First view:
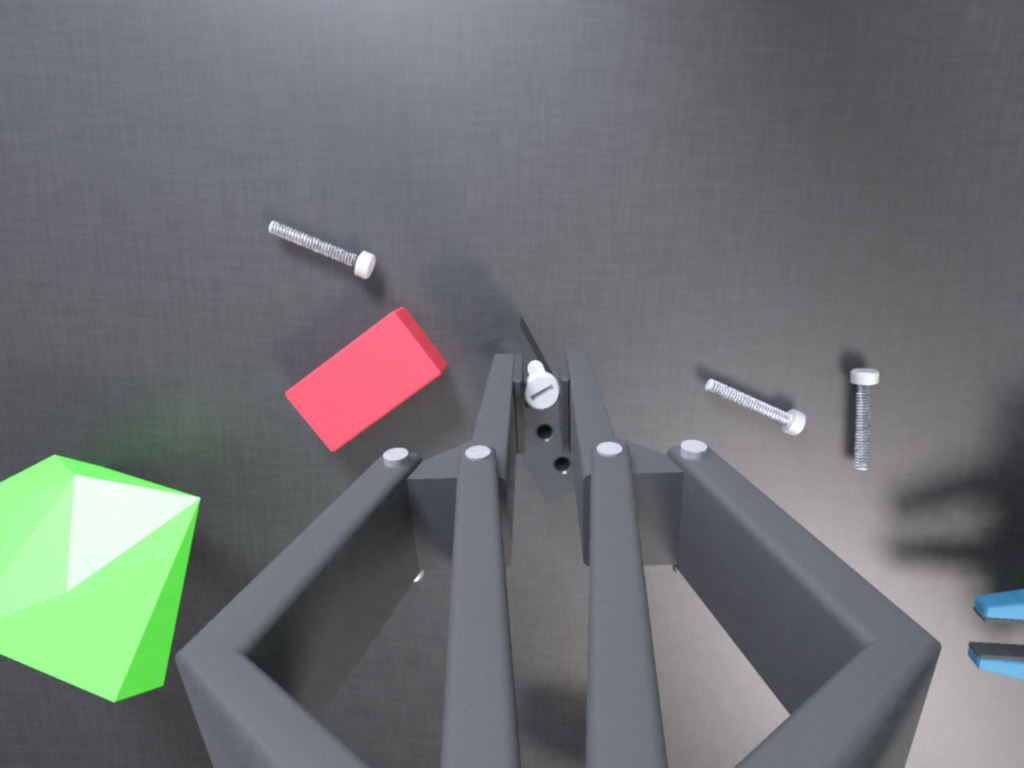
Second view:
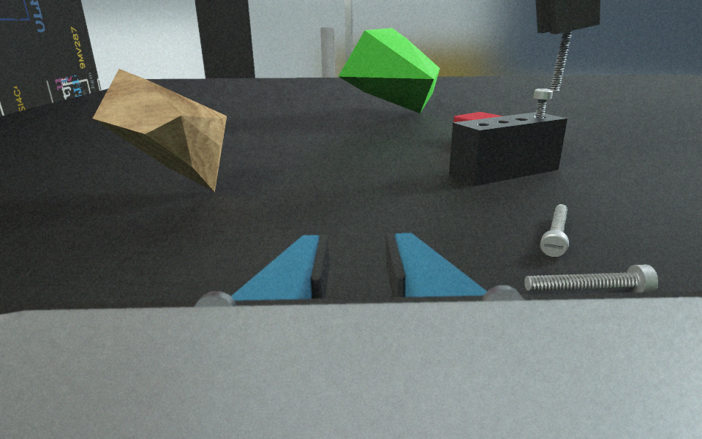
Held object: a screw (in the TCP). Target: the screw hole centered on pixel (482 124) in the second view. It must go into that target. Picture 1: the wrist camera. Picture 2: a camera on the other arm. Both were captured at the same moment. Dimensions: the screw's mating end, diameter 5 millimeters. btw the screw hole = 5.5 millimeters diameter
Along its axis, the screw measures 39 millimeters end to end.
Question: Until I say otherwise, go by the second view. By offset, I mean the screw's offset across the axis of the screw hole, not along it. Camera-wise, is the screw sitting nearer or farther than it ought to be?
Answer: farther

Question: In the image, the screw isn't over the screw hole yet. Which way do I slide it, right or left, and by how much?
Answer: Left, 33.9 mm

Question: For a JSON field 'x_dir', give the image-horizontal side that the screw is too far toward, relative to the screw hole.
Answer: right

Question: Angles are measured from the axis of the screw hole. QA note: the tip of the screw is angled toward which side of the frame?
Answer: Left

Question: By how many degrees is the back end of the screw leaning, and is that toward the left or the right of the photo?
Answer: 3°, toward the right.

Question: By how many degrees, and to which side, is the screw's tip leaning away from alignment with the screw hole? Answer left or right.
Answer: 3 degrees, left

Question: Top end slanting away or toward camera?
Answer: toward

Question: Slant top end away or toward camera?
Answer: away
